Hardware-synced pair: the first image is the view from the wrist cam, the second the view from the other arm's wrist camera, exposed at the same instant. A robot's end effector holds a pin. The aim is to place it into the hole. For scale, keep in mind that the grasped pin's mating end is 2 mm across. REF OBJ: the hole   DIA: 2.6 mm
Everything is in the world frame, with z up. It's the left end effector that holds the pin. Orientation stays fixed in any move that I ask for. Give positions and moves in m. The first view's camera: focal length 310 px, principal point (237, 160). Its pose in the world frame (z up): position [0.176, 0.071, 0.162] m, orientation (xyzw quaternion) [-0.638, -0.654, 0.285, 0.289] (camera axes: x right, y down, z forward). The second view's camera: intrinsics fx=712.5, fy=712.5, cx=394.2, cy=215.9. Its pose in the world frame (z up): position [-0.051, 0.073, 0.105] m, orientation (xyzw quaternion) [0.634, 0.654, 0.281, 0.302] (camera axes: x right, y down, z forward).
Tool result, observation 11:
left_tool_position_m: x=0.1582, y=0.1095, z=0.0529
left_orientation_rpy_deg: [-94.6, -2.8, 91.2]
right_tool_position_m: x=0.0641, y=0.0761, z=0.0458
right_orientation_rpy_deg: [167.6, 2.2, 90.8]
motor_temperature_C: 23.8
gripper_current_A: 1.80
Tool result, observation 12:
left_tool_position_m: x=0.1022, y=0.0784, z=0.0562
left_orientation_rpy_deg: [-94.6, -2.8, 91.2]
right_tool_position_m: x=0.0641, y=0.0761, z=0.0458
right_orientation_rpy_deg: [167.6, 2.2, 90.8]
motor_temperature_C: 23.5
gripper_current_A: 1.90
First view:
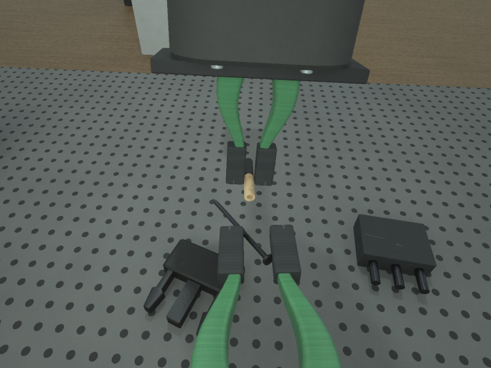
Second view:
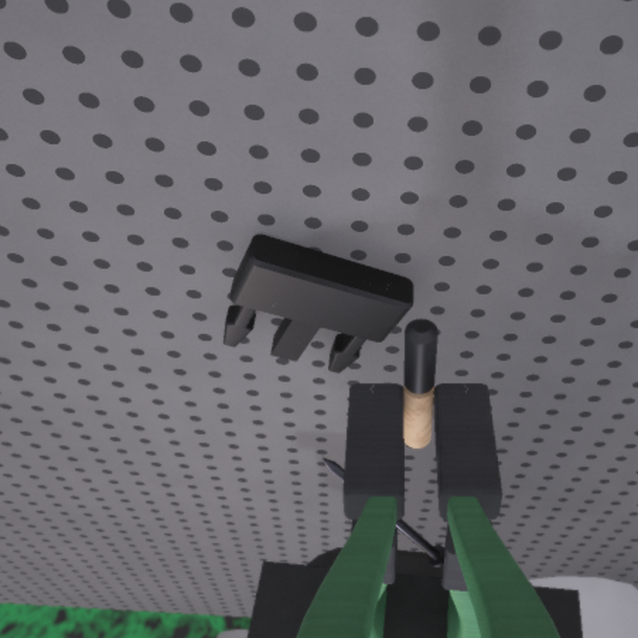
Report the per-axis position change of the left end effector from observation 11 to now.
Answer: x=-0.0560, y=-0.0311, z=0.0033

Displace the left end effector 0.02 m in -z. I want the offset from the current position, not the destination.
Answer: x=0.0000, y=0.0000, z=-0.0200

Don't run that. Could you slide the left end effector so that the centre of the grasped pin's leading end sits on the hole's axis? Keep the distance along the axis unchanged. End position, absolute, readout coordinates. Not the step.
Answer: x=0.1023, y=0.0960, z=0.0535
